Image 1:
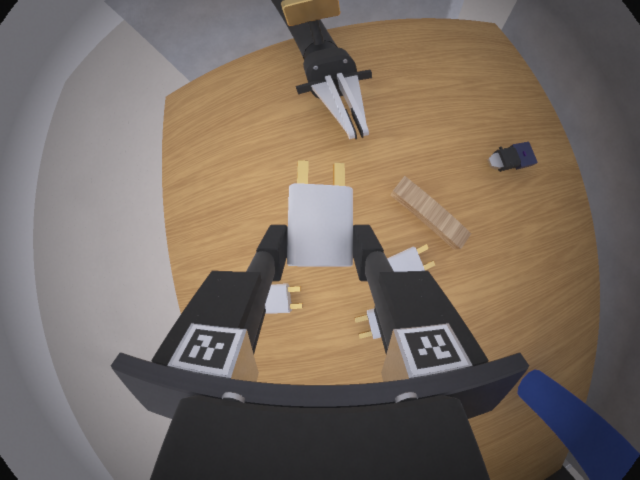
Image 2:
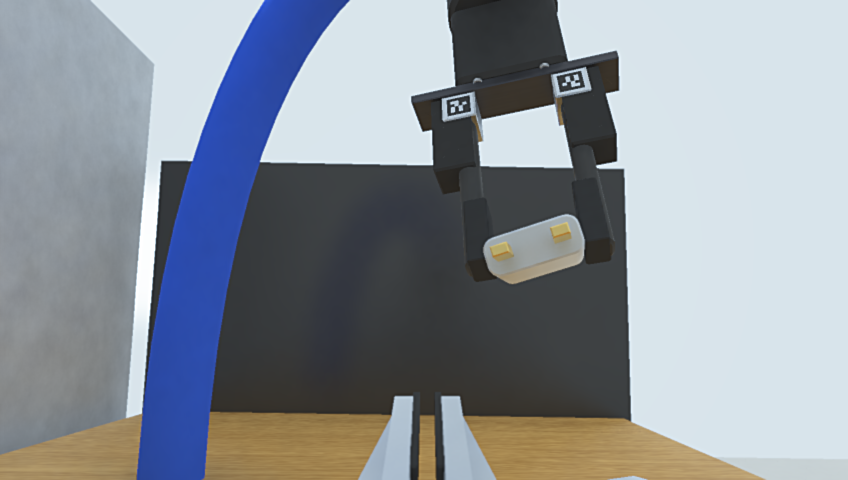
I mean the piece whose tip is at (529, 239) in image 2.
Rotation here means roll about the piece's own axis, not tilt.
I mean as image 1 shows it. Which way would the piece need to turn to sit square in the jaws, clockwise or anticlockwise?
anticlockwise
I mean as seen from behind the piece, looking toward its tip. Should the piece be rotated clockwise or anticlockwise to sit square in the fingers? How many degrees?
anticlockwise, 8 degrees
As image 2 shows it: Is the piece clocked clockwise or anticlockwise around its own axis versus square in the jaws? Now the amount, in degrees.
anticlockwise, 8 degrees
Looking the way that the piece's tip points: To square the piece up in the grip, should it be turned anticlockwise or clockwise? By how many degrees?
anticlockwise, 8 degrees
